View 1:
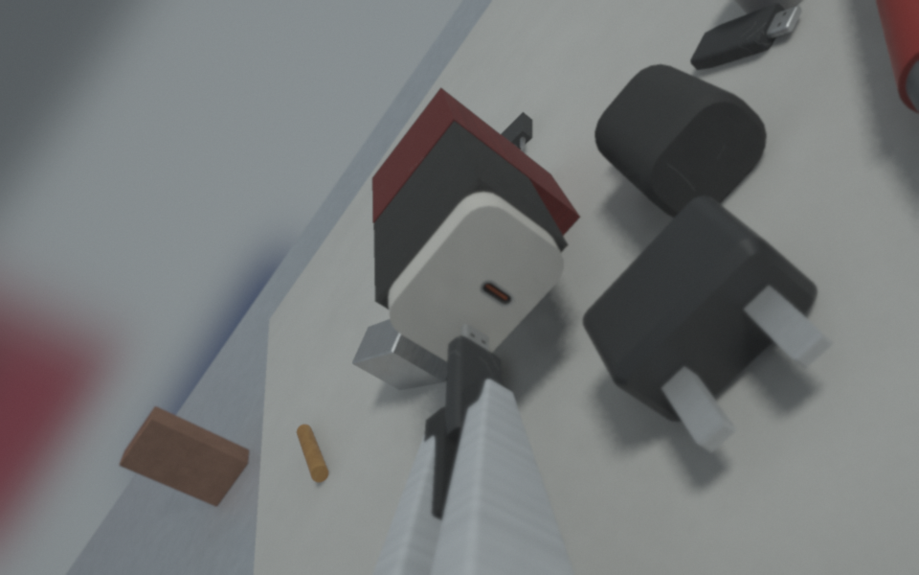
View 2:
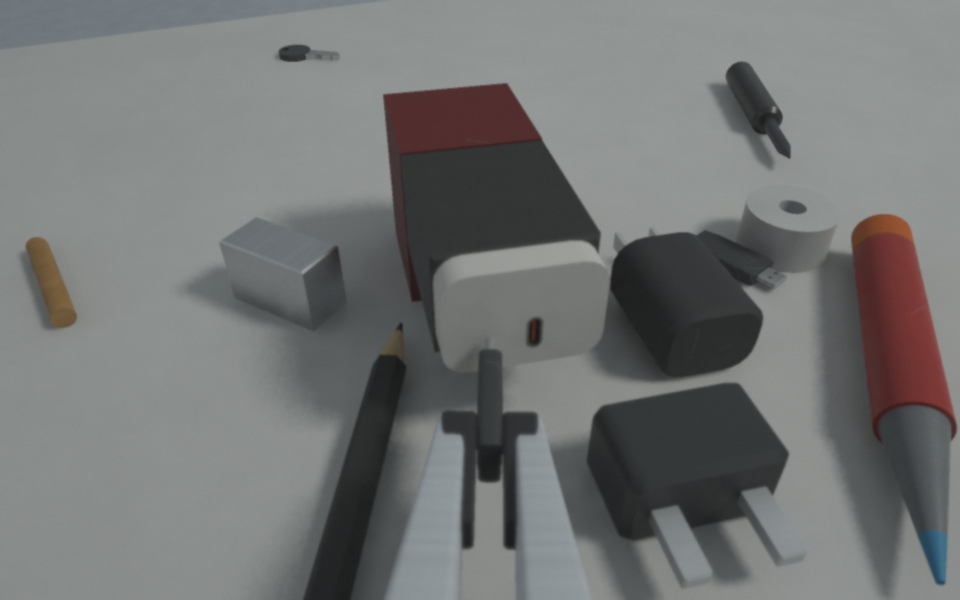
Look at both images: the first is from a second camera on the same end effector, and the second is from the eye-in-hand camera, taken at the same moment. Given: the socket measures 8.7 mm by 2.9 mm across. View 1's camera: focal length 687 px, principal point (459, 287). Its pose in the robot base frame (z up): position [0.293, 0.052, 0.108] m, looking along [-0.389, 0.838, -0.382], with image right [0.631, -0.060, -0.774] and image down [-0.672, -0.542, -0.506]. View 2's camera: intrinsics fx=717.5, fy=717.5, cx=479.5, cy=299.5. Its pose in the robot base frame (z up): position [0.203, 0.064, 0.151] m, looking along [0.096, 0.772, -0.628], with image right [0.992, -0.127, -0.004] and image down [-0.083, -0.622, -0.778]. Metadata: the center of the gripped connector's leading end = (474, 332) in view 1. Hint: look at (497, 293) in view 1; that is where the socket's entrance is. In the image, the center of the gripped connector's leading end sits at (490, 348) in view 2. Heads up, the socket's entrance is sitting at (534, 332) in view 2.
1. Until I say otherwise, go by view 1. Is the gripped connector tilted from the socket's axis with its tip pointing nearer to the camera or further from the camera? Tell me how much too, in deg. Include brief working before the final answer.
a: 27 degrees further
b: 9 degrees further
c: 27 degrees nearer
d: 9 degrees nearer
Tip at (474, 332)
10 mm back along its center line: (474, 360)
If it were straight, that would be at (480, 354)
The difference has a component of 5.2 px further from the camera
At about 3.41 px/mm, that's 5.2 / 3.41 = 1.5 mm
Its back end leans asin(1.5 / 10) = 9° that way, so its tip points nearer to the camera
So: d
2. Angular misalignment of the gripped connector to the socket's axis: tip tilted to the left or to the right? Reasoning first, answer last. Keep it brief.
Tip at (474, 332)
10 mm back along its center line: (474, 360)
If it were straight, that would be at (480, 354)
The difference has a component of 7.3 px to the left
At about 4.16 px/mm, that's 7.3 / 4.16 = 1.8 mm
Its back end leans asin(1.8 / 10) = 10° that way, so its tip points to the right
So: right
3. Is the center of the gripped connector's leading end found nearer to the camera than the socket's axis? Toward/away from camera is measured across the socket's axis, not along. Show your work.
View 1: tip at (474, 332), socket at (497, 293)
View 2: tip at (490, 348), socket at (534, 332)
Let g be the gap along the axis, d the offset away from view 1's camera, and s the offset to the right in view 1
s ≈ -8.1 mm
In view 1 it looks 7.4 mm out along the axis: 0.51 g + 0.86 d + 0.04 s = 7.4
In view 2 it looks -11.3 mm across the axis (right is positive): -0.82 d + 0.57 s = -11.3
Solving: g = 1.4 mm, d = 8.2 mm
So: no
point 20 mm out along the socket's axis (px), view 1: (511, 337)
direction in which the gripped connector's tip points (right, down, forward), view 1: [0.02, -0.64, 0.77]
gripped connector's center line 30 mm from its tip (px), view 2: (489, 447)
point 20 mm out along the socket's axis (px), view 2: (558, 390)
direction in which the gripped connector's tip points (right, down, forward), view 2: [0.02, -0.64, 0.77]
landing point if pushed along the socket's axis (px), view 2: (489, 344)
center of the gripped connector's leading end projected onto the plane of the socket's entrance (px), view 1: (474, 329)
